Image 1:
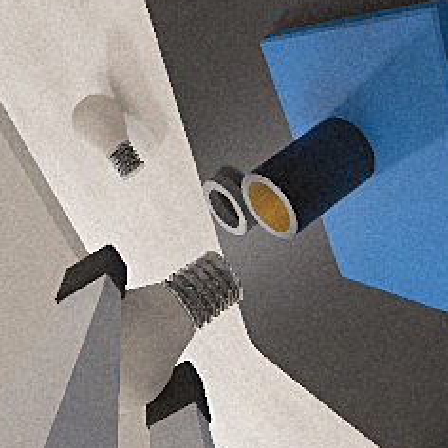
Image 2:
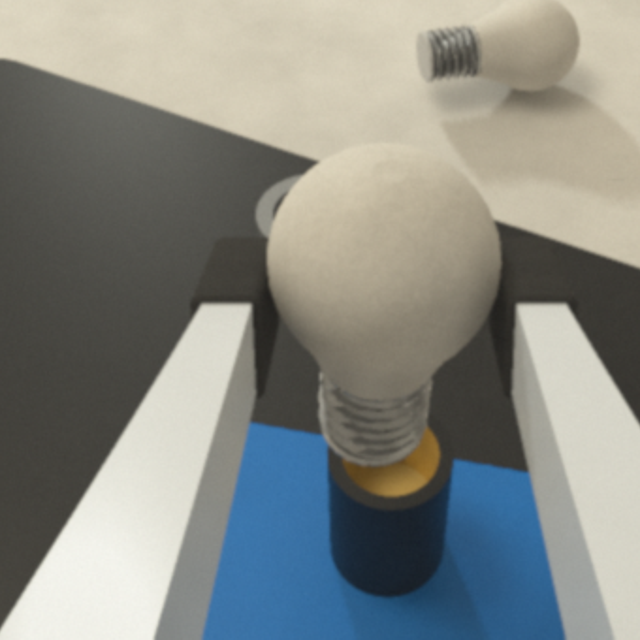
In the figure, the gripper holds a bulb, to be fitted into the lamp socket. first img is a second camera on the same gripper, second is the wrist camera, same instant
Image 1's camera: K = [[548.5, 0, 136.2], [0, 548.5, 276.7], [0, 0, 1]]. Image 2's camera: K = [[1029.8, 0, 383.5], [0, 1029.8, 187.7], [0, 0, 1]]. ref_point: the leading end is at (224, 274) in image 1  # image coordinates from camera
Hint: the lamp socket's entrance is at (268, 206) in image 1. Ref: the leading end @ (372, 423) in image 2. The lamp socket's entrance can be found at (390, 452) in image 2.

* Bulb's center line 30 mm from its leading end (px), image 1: (134, 337)
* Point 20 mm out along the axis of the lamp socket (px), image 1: (218, 243)
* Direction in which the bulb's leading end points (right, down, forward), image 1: [0.81, -0.55, 0.21]
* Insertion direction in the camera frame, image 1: [0.79, -0.57, 0.22]
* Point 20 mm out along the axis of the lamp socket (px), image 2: (393, 386)
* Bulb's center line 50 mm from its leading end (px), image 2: (389, 182)
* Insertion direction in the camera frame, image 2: [-0.02, 0.74, 0.67]
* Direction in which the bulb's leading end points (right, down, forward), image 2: [-0.05, 0.75, 0.66]
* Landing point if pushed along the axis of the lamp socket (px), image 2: (370, 519)
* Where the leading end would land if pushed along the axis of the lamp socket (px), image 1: (300, 216)

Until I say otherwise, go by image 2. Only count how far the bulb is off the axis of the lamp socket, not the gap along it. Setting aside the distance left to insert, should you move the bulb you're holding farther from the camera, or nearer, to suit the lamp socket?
Farther

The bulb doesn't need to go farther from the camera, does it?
Yes, it does.

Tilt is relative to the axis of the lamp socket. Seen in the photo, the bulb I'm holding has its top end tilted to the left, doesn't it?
No

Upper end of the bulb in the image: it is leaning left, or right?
right

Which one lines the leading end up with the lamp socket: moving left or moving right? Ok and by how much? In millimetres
Right, 3.2 mm

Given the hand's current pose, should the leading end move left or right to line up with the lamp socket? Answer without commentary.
Right

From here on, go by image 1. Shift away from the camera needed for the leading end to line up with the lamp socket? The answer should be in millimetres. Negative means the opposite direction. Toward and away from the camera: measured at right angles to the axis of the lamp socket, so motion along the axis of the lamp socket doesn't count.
11.6
